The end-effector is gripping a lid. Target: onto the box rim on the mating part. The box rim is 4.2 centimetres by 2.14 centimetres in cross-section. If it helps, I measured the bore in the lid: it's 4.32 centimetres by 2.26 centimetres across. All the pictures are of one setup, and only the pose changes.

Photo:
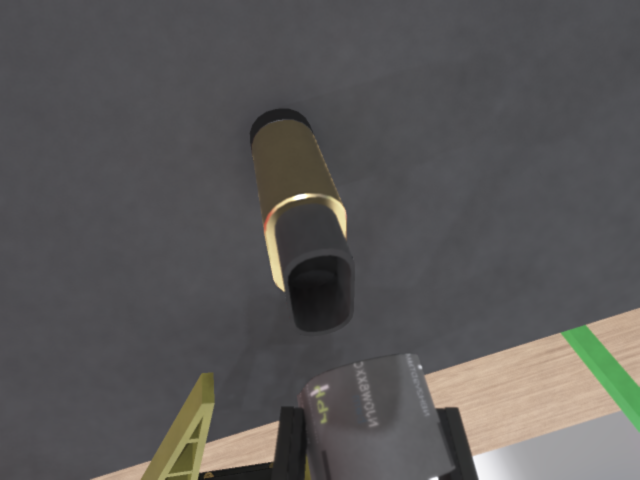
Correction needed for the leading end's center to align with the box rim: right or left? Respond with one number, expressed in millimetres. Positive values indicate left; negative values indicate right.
2
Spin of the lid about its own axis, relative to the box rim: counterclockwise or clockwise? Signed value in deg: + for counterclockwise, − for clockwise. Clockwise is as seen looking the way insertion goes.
-9
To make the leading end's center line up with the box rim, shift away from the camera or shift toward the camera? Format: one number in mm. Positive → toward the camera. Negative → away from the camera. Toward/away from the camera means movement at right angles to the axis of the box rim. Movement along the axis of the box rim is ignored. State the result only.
3
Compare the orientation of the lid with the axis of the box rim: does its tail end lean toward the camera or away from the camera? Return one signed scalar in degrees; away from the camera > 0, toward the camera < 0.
17
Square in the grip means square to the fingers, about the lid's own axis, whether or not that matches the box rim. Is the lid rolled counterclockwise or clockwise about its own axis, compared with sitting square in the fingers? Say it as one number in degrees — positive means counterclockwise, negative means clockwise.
-15
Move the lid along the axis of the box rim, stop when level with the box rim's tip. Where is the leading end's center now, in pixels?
(329, 300)

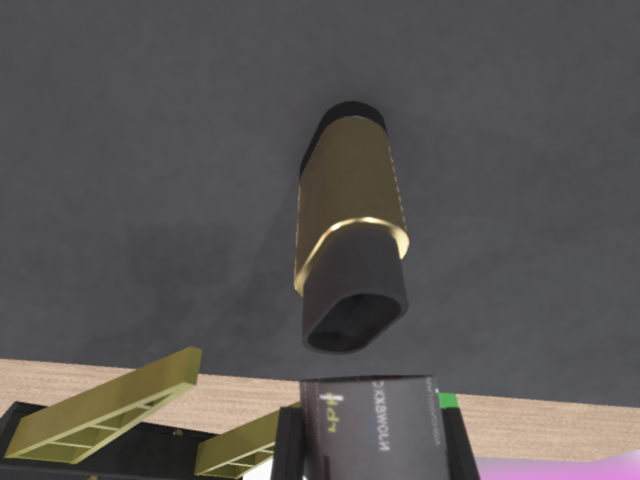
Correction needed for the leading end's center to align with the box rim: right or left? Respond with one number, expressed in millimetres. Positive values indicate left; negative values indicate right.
1
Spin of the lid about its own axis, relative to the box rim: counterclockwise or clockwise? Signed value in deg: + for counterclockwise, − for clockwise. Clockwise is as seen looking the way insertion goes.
8
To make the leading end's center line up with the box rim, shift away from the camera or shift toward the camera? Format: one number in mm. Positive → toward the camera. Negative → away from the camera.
-2
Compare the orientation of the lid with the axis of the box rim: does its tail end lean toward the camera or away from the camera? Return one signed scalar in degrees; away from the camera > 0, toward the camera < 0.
21
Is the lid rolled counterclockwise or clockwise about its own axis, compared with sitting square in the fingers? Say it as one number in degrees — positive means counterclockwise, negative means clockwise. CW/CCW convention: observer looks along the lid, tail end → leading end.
-19
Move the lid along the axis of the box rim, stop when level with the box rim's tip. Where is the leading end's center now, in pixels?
(355, 322)

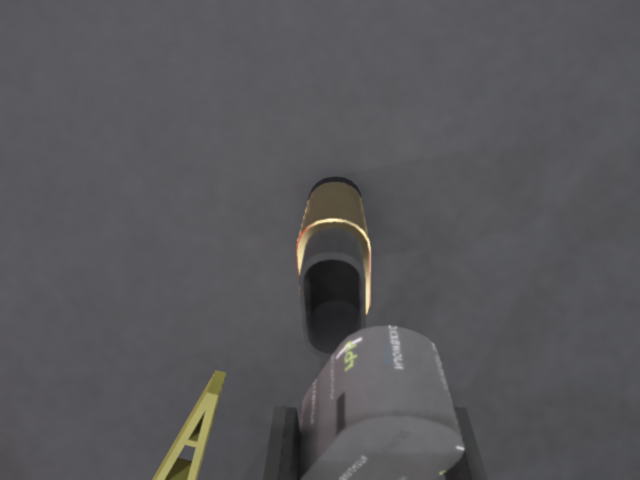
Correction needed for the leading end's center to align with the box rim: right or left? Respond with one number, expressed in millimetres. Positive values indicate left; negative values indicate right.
9
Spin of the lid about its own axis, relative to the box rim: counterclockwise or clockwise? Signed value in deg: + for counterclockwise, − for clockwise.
-26
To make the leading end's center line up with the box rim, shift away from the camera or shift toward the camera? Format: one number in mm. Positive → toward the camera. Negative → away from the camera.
7
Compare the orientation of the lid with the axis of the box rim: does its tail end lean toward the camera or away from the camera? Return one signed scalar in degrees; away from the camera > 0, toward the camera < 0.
11
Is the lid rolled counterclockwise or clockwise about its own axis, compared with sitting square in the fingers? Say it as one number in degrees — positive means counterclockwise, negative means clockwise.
-26
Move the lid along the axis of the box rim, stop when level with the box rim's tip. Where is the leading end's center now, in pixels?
(361, 327)

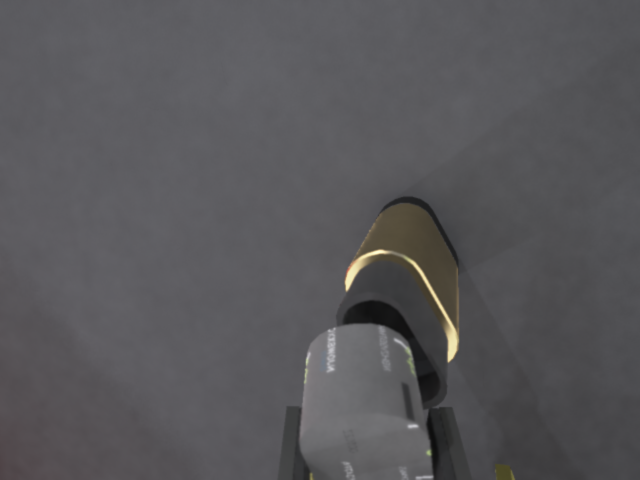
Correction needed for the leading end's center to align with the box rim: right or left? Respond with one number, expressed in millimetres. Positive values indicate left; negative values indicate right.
-5
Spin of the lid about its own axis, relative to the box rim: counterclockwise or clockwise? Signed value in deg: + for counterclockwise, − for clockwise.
-23
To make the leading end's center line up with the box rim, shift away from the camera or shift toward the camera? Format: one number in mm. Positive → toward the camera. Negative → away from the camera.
4
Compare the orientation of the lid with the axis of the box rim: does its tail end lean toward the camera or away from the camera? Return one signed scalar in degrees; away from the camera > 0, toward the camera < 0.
9
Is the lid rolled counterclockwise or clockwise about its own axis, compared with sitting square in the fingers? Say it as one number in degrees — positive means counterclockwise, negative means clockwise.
9
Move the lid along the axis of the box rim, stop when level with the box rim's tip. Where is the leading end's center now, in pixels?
(371, 360)

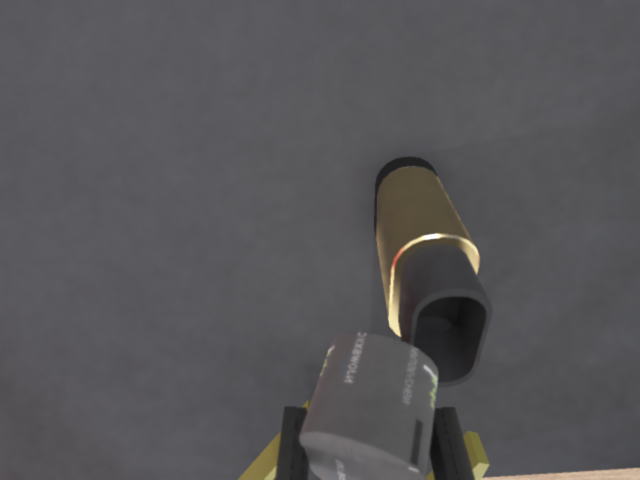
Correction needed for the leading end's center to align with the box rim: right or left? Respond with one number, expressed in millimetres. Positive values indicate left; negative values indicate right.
-20
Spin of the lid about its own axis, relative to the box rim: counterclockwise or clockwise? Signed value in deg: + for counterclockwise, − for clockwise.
0
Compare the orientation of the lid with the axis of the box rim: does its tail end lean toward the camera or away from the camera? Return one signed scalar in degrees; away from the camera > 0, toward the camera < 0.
8
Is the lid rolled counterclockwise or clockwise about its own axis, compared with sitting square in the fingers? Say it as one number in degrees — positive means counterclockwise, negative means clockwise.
2
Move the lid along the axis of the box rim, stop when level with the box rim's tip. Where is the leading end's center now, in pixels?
(377, 345)

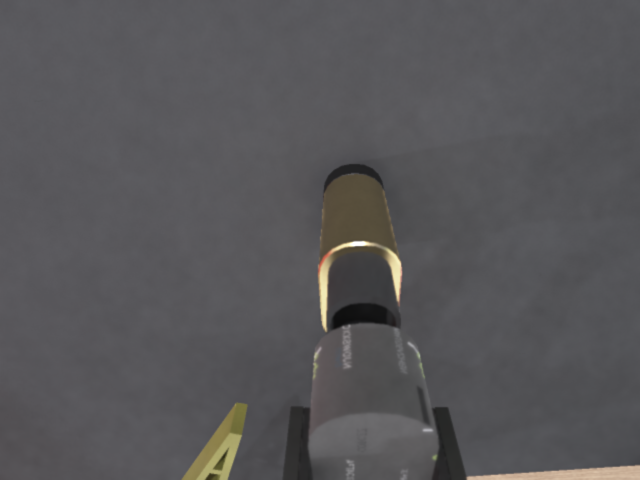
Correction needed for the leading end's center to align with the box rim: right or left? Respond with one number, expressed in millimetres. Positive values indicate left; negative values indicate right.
0
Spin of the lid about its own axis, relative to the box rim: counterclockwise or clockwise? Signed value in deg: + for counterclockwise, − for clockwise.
0
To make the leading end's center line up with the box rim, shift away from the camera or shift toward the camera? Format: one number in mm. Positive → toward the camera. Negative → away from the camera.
0
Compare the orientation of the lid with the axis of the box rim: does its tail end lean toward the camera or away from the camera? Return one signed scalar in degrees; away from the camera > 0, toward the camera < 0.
0
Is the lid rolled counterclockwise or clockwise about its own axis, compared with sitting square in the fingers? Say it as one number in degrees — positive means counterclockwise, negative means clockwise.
0
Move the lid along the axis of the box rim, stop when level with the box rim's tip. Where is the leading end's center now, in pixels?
(363, 347)

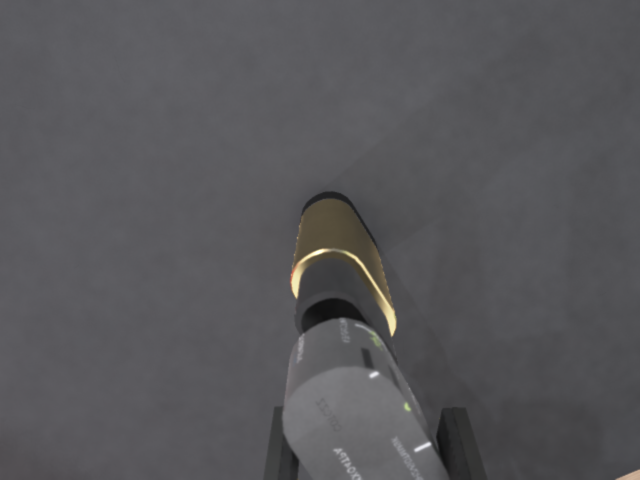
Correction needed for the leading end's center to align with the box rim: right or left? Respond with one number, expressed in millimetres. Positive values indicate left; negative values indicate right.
2
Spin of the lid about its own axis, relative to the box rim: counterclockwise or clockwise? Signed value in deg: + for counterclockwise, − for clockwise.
-2
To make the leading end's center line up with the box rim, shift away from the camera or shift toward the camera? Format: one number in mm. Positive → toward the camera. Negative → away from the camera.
4
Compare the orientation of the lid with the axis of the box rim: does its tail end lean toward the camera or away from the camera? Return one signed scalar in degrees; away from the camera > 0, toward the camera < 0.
-12
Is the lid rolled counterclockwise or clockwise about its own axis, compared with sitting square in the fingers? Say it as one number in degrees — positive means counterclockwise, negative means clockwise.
27
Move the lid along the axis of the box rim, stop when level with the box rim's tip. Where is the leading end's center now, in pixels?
(354, 353)
